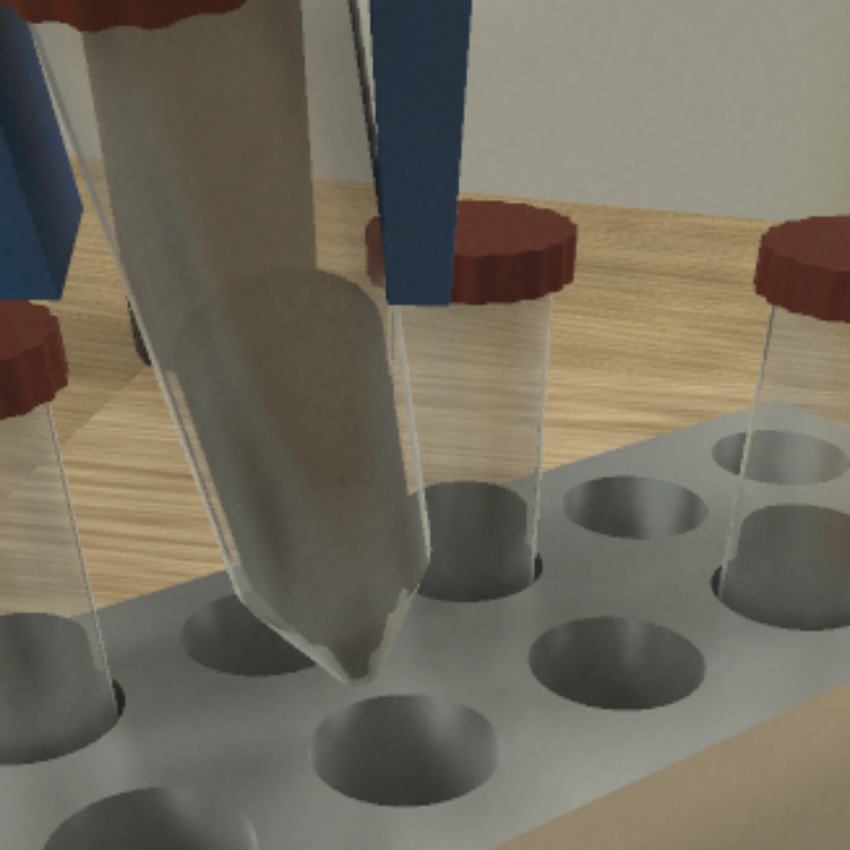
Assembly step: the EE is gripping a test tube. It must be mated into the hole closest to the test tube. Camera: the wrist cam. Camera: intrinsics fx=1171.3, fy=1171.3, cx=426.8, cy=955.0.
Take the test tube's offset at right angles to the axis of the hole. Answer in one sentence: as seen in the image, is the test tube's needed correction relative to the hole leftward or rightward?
Its needed correction is rightward.
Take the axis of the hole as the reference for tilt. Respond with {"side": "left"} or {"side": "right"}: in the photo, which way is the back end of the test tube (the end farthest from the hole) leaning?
{"side": "left"}
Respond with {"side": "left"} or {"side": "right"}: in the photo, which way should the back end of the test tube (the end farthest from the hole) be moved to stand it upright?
{"side": "right"}
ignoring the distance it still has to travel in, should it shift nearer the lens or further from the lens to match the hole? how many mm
nearer the lens, 3.4 mm
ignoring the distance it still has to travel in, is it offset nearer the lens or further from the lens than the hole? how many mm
further from the lens, 3.4 mm
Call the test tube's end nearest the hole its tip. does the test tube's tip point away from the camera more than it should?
yes
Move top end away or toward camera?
away
